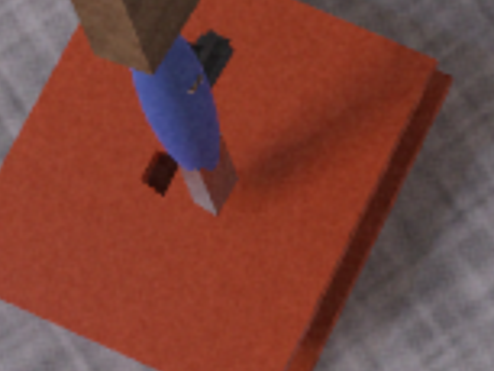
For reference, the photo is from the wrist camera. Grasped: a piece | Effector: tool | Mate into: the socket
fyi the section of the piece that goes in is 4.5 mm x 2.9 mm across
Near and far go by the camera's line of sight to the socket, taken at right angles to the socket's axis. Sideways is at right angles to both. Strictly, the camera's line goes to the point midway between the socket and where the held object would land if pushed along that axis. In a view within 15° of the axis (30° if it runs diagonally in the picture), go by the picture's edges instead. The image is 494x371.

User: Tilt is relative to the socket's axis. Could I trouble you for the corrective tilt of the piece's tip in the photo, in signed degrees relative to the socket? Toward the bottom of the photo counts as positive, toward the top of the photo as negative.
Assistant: -18°
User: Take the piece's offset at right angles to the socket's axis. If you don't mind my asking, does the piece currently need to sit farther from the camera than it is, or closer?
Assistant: farther
